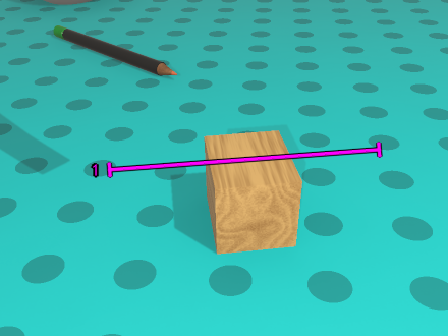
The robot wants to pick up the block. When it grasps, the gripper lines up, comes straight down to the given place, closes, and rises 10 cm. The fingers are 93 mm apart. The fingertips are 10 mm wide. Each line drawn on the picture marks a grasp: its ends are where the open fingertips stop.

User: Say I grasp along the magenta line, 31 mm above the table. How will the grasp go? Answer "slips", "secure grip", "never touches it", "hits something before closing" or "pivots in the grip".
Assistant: never touches it
